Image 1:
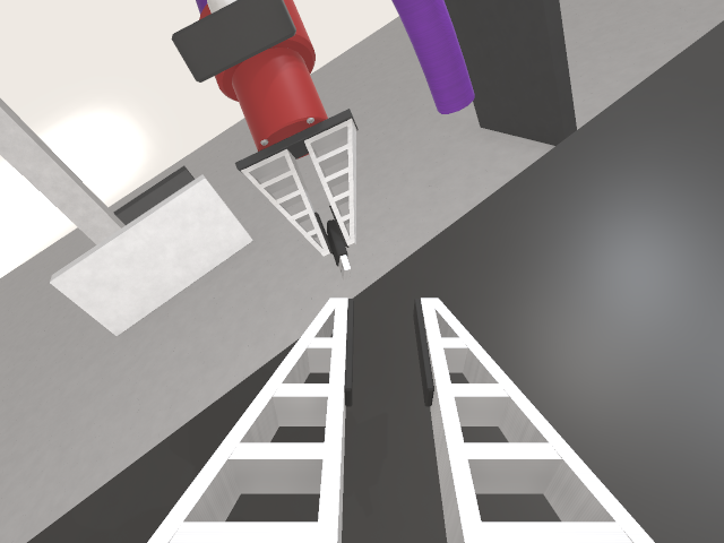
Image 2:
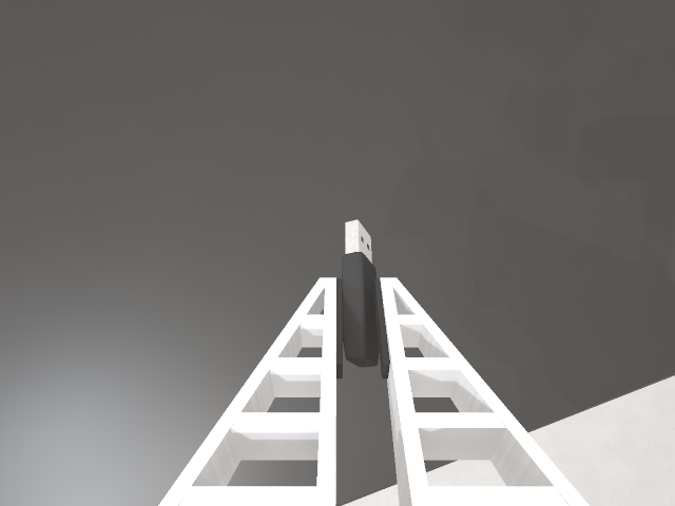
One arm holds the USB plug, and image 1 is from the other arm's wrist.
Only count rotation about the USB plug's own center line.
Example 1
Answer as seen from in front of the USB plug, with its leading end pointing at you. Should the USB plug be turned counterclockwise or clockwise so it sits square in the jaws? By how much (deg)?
Counterclockwise, 24 deg
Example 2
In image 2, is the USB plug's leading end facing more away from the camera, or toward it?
Away
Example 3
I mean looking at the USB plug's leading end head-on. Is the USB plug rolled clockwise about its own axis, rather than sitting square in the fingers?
Yes
